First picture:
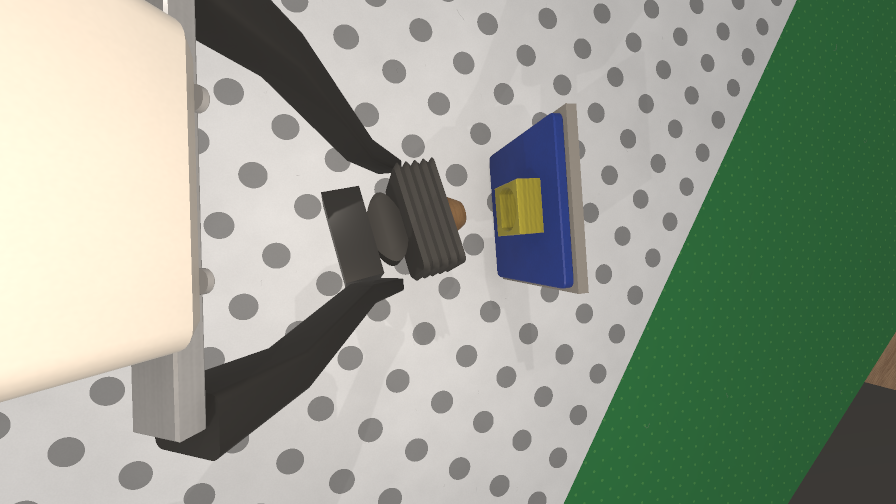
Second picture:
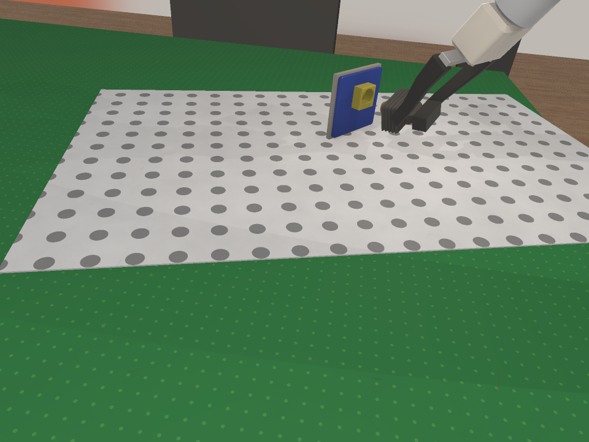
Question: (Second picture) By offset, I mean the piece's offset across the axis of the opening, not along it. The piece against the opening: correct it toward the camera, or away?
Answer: toward the camera
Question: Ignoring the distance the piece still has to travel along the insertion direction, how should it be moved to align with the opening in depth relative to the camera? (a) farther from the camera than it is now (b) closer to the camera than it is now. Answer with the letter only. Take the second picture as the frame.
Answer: b
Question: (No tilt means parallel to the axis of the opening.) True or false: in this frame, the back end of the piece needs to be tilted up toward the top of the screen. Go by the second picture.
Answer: False
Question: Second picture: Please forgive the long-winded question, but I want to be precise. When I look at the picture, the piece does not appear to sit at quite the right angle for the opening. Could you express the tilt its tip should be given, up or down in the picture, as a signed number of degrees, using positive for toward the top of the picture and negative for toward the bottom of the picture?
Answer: +9°
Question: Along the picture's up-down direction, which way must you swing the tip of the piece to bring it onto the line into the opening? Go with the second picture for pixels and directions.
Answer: Upward
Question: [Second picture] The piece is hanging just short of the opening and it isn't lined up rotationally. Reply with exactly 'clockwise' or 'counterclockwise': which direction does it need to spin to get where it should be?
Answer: clockwise
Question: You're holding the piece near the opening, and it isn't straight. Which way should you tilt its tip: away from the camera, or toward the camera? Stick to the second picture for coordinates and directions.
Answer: away
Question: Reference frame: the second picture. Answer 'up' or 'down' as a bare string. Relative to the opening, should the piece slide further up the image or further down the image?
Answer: up
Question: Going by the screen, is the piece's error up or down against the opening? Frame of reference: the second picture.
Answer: The error is down on the screen.
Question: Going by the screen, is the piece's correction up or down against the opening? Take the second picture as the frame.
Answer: The correction is up on the screen.
